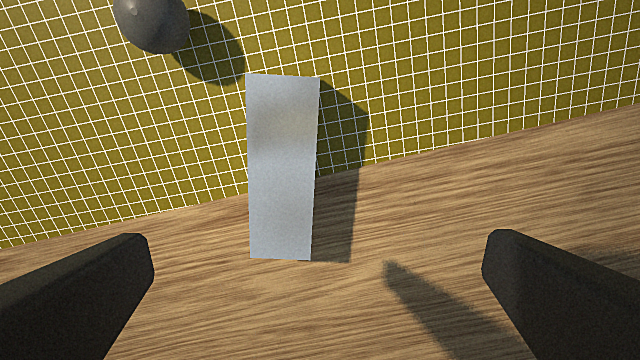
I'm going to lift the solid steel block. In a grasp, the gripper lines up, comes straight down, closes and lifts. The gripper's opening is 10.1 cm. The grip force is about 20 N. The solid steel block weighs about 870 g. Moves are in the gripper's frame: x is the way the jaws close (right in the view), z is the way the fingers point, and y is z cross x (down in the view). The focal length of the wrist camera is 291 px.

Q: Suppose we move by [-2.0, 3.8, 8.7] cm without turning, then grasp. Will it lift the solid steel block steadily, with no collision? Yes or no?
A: No

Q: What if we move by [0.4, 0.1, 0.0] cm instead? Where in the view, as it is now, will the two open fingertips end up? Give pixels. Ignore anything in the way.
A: [165, 258] and [497, 254]
